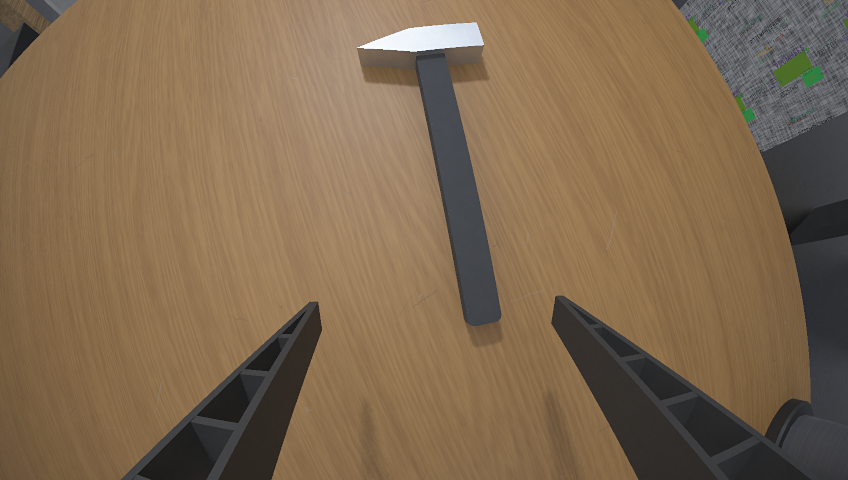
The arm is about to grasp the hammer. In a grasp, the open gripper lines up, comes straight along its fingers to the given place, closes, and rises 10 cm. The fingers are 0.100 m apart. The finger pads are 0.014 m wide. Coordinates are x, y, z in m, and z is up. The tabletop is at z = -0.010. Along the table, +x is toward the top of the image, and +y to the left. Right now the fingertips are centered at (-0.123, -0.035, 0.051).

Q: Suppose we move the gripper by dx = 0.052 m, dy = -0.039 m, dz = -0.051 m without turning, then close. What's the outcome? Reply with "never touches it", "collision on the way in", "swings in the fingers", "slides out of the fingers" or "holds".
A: swings in the fingers
